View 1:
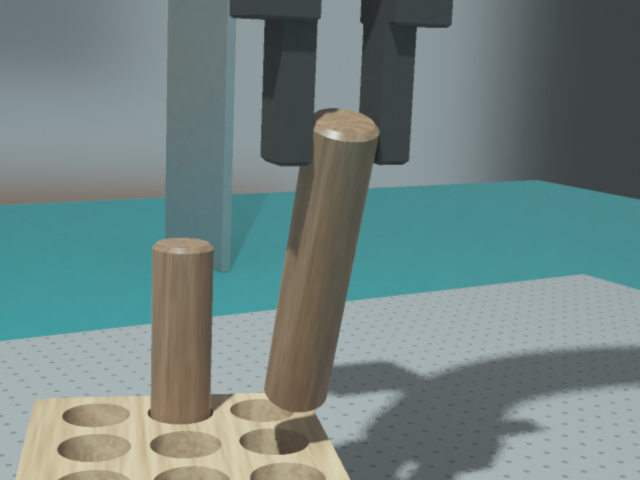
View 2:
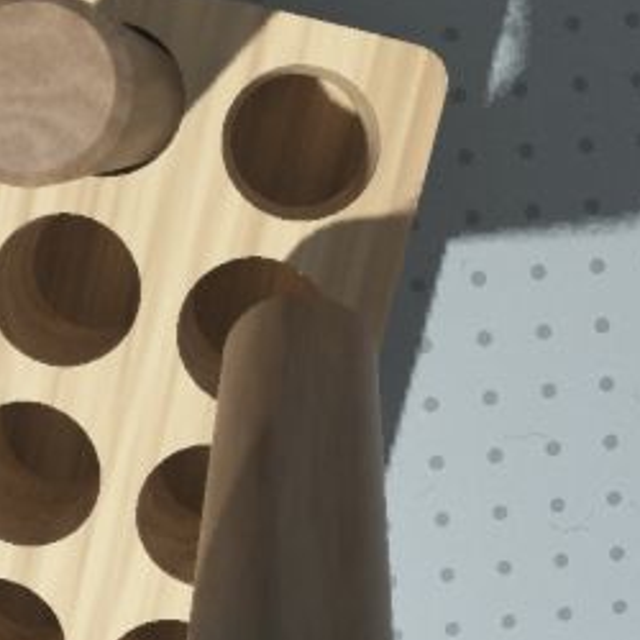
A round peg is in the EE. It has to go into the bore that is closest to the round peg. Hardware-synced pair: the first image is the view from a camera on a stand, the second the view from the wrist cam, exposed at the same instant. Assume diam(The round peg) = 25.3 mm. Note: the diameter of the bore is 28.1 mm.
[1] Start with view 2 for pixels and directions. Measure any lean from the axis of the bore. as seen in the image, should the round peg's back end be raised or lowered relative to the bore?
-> it should be raised.
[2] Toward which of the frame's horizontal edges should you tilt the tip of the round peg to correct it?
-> Toward the bottom edge
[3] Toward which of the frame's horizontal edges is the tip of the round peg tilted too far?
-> Toward the top edge
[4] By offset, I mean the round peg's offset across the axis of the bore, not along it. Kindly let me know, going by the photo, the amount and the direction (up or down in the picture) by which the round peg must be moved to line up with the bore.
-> Up, 0.8 mm
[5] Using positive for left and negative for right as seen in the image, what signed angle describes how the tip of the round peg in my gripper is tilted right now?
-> -1.6°
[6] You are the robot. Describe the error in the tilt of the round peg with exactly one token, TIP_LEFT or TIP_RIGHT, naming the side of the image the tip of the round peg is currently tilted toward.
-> TIP_RIGHT
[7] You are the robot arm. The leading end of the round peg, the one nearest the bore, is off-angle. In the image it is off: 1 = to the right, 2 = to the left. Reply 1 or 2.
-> 1
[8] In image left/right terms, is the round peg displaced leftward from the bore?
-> No
